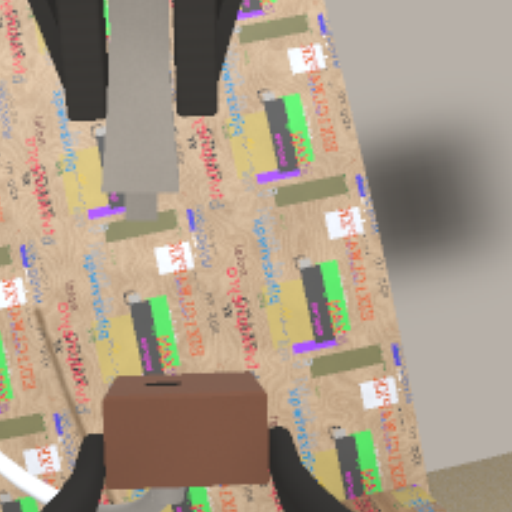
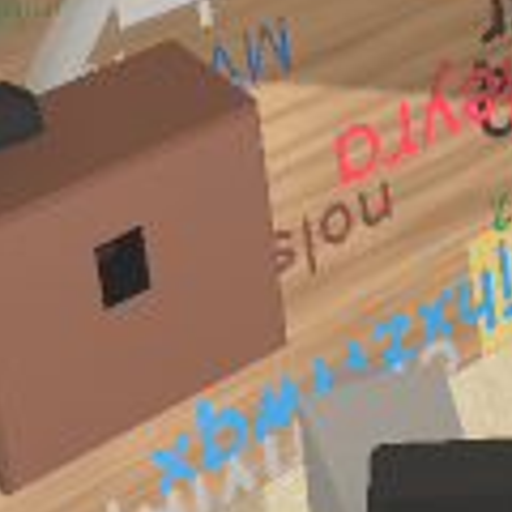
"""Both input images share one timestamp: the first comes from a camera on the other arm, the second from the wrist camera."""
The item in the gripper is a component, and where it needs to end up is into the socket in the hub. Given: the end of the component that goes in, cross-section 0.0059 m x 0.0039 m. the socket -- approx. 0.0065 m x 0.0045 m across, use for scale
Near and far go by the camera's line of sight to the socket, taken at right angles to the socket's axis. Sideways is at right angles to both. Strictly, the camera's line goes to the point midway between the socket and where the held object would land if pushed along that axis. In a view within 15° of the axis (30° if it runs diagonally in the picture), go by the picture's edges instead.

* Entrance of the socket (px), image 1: (163, 384)
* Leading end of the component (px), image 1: (141, 217)
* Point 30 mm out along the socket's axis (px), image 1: (156, 218)
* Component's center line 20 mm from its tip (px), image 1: (140, 111)
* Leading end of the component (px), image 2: (354, 394)
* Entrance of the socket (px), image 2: (123, 268)
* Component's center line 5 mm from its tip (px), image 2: (371, 438)
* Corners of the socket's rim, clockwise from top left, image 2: (95, 248), (140, 226), (150, 287), (105, 309)
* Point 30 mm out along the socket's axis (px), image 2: (313, 444)
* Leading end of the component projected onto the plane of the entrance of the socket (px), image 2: (156, 222)
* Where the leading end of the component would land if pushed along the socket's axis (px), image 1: (148, 382)
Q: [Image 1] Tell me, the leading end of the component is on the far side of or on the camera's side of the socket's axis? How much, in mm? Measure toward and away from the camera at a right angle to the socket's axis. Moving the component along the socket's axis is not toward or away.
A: 3.9 mm to the far side
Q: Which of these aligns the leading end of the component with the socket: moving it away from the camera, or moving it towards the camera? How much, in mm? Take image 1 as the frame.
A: 3.9 mm towards
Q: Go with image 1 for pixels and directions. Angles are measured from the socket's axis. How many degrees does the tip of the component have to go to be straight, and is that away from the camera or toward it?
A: 21°, toward the camera
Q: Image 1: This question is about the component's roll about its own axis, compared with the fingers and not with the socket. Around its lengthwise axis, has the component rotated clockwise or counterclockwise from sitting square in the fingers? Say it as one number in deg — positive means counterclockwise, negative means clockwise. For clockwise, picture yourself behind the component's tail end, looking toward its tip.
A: 0
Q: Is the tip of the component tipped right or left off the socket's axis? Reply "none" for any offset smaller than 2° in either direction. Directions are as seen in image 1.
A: none
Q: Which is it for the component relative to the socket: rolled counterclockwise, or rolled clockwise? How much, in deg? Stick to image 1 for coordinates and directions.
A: 0°
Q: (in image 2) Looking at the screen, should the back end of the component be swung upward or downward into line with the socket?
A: upward
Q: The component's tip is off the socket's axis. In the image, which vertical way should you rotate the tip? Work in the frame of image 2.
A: Down
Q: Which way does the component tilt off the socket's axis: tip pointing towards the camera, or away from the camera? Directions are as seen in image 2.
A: Away
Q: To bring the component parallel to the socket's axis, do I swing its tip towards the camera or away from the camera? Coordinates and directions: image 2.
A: Towards
